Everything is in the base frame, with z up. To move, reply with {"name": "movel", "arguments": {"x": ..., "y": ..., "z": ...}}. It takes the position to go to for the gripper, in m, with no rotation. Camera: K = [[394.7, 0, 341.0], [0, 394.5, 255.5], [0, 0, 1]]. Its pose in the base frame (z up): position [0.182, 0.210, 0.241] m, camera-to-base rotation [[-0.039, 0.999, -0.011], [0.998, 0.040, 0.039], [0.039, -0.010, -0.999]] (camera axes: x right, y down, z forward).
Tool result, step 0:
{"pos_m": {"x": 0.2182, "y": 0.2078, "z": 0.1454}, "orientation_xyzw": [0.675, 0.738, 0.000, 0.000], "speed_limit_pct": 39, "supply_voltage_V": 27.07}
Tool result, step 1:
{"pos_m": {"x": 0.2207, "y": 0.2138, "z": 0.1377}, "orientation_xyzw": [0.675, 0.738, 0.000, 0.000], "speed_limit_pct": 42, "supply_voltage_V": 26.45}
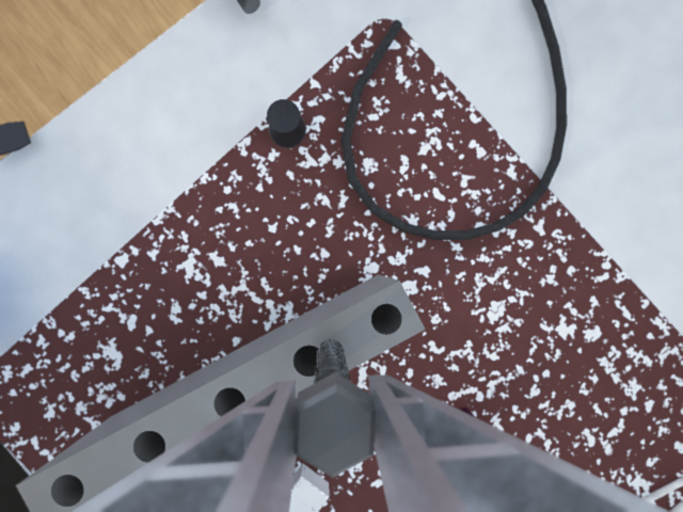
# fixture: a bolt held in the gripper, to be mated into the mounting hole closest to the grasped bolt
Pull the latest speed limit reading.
42%

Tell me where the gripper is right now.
{"x": 0.2207, "y": 0.2138, "z": 0.1377}

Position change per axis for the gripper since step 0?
{"x": 0.0025, "y": 0.0060, "z": -0.0077}

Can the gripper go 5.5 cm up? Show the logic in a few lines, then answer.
Now at {"x": 0.2207, "y": 0.2138, "z": 0.1377}
Move by {"x": 0.0000, "y": 0.0000, "z": 0.0550}
x: 0.2207 + 0.0000 = 0.2207
y: 0.2138 + 0.0000 = 0.2138
z: 0.1377 + 0.0550 = 0.1927
Final answer: {"name": "movel", "arguments": {"x": 0.2207, "y": 0.2138, "z": 0.1927}}

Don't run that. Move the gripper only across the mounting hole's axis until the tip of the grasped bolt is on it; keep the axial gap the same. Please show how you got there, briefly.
Now at {"x": 0.2207, "y": 0.2138, "z": 0.1377}
Move by {"x": 0.0039, "y": -0.0092, "z": 0.0000}
x: 0.2207 + 0.0039 = 0.2246
y: 0.2138 - 0.0092 = 0.2046
z: 0.1377 + 0.0000 = 0.1377
Final answer: {"name": "movel", "arguments": {"x": 0.2246, "y": 0.2046, "z": 0.1377}}
